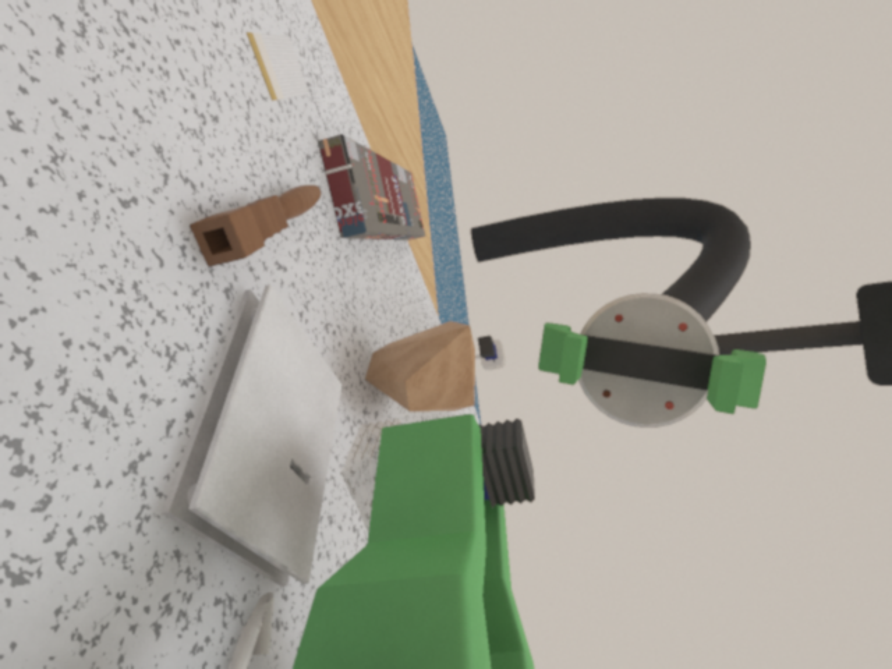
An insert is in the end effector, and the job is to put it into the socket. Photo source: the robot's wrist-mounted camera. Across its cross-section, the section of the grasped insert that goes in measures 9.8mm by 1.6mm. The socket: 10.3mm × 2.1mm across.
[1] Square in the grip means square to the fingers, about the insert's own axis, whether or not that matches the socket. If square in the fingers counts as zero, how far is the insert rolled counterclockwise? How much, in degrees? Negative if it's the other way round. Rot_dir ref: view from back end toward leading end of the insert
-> -24
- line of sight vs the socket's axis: 61 deg
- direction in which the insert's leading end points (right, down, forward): [-0.96, 0.19, 0.20]
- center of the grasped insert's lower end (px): [347, 484]
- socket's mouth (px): [301, 472]
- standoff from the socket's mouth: 11.2 mm
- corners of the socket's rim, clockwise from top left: [292, 459], [310, 478], [309, 485], [290, 467]
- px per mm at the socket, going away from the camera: 1.9
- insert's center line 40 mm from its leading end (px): [499, 463]

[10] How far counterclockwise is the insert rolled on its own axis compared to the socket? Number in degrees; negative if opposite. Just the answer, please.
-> -24

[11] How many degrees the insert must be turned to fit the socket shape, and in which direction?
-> 24° counterclockwise

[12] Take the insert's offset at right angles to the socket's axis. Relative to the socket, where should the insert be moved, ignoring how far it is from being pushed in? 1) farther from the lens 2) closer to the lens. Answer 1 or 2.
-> 2

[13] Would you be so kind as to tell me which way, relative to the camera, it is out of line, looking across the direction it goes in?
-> Away from the camera
